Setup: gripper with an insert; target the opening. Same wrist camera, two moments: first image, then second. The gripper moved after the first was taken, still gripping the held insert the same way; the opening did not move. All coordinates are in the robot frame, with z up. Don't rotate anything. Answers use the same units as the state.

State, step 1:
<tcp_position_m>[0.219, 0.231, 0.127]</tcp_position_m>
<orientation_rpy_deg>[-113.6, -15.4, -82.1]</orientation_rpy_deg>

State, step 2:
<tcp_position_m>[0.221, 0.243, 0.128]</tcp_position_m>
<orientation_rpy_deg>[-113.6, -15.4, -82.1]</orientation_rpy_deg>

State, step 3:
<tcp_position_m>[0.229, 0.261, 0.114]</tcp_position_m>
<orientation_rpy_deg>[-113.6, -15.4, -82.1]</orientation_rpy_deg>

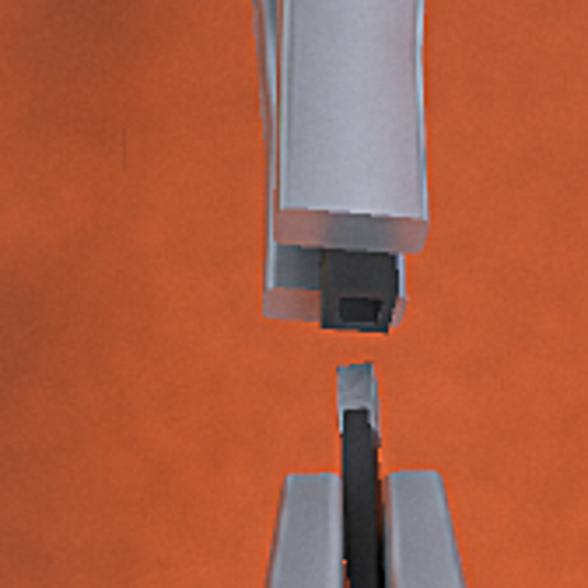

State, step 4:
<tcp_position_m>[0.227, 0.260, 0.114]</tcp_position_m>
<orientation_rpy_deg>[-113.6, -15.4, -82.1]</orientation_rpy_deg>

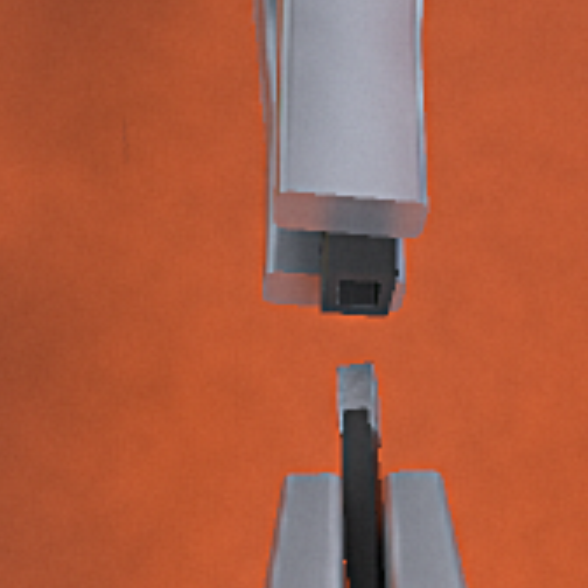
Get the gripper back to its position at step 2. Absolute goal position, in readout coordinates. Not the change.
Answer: [0.221, 0.243, 0.128]
